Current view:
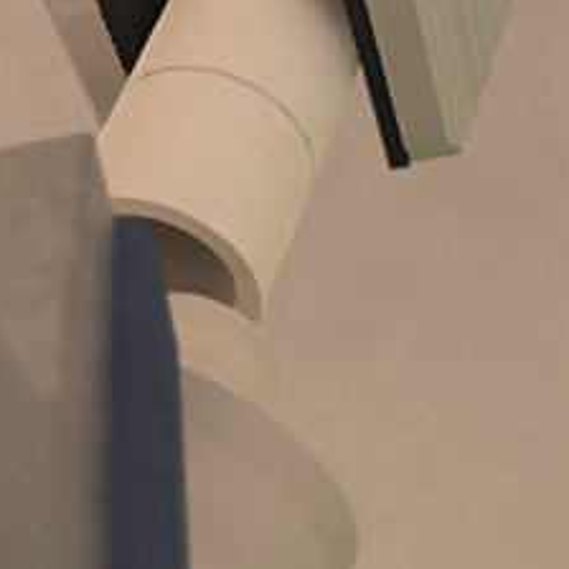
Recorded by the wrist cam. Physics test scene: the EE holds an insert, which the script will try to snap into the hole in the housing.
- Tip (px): [202, 345]
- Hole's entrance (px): [153, 279]
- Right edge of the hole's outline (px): [232, 313]
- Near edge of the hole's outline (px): [173, 227]
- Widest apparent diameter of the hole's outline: 173 px
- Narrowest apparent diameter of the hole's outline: 105 px
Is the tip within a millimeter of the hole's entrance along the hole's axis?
No
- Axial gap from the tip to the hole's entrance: 4.9 mm
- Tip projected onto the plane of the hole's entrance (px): [231, 276]
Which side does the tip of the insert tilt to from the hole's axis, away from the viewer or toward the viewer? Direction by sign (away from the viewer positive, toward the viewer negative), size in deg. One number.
-1.1
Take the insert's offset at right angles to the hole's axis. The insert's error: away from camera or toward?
Toward the camera.
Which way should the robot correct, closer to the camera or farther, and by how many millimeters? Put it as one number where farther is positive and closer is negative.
+2.9 mm
